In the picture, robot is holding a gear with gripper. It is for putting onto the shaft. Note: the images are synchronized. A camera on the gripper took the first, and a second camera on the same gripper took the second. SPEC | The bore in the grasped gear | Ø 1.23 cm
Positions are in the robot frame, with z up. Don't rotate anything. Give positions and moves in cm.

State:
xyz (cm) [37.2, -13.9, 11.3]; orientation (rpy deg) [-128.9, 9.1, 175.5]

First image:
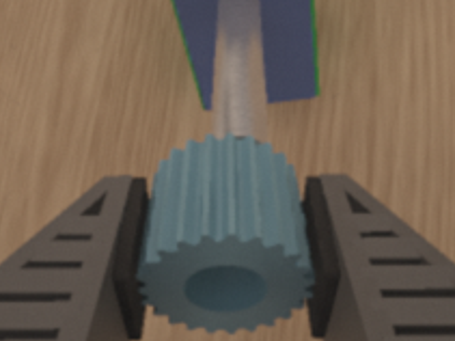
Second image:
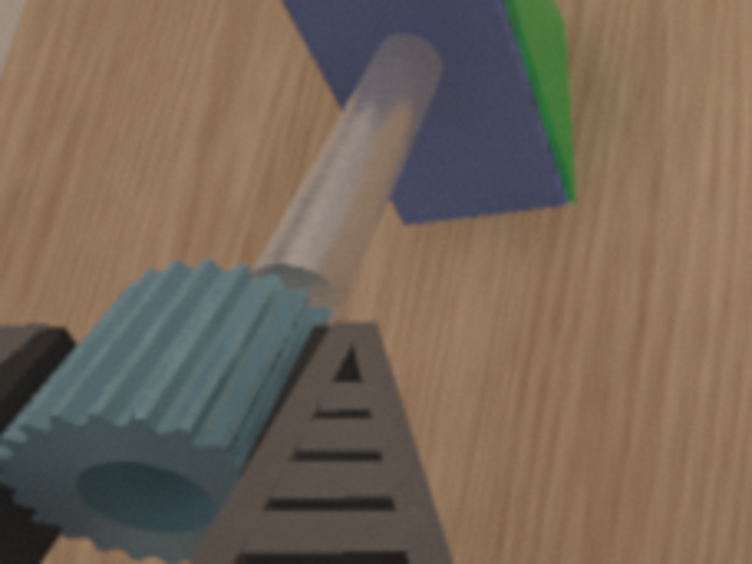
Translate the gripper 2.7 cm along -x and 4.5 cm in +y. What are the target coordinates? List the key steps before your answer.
Now at [37.2, -13.9, 11.3]
Move by [-2.7, 4.5, 0.0]
x: 37.2 - 2.7 = 34.5
y: -13.9 + 4.5 = -9.4
z: 11.3 + 0.0 = 11.3
=> [34.5, -9.4, 11.3]
